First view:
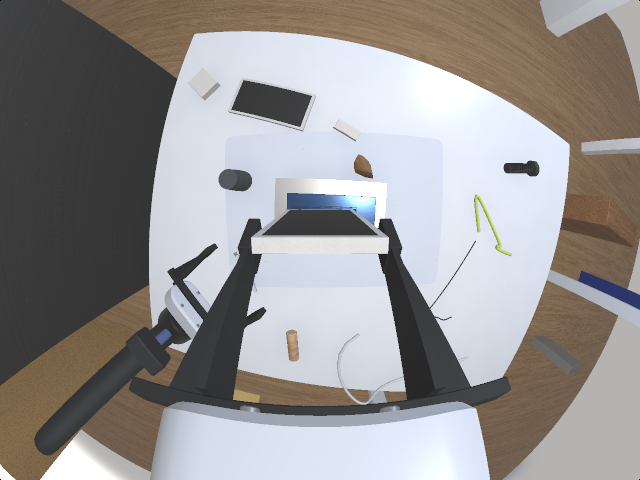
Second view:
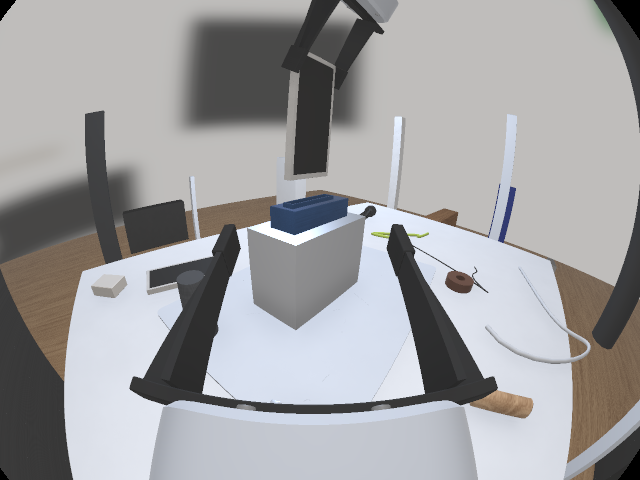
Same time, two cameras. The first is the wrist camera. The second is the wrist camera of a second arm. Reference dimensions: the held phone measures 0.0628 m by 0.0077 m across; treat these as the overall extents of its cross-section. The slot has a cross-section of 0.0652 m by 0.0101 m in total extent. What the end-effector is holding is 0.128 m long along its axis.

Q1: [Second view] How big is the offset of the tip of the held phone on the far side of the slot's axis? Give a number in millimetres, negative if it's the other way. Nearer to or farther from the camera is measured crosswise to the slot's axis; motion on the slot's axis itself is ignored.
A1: -2.8

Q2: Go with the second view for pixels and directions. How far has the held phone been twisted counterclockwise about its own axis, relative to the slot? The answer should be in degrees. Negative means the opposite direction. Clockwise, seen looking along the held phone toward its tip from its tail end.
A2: 2

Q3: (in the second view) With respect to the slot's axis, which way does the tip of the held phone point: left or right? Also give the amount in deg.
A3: 2 deg left

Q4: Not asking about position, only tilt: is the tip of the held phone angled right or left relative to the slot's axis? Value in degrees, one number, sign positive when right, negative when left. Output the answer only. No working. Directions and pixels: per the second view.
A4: -2

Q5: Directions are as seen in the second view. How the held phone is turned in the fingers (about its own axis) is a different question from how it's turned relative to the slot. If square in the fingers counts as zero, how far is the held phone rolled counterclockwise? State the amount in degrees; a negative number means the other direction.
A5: 0
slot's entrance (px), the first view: [324, 212]
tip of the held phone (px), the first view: [319, 213]
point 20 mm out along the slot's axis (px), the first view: [324, 214]
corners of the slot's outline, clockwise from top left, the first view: [293, 206], [355, 209], [354, 218], [292, 216]
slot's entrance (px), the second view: [310, 198]
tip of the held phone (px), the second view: [307, 177]
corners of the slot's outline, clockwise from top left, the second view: [285, 202], [324, 194], [331, 195], [292, 204]
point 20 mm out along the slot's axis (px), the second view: [311, 179]
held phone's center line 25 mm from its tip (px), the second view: [309, 153]
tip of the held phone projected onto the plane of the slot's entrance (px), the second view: [307, 198]
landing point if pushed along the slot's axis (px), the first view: [319, 211]
